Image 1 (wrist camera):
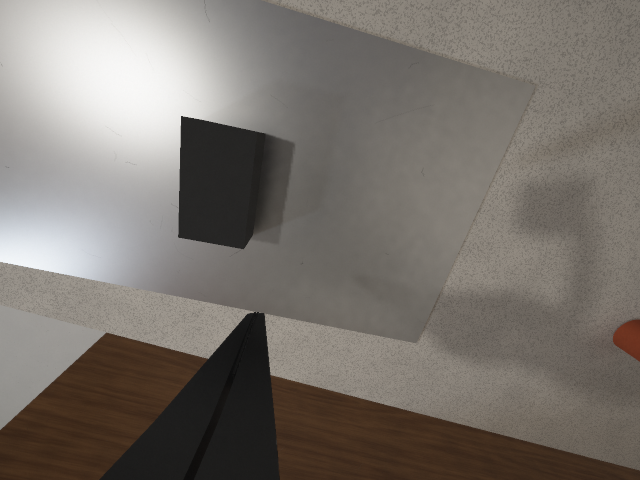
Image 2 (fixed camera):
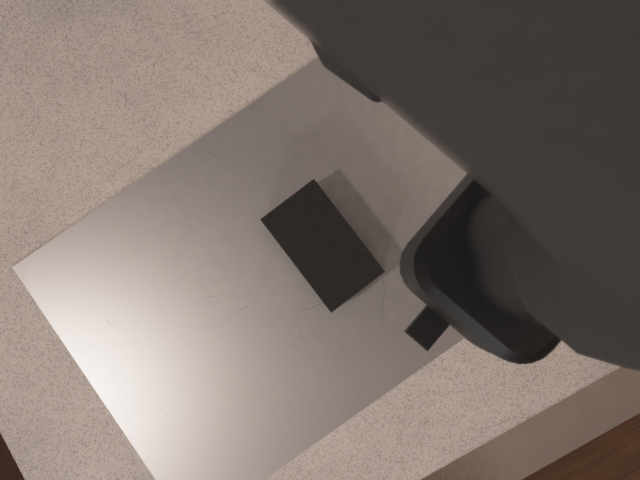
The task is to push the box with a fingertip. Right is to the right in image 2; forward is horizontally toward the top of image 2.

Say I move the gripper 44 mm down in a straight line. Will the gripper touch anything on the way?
No.
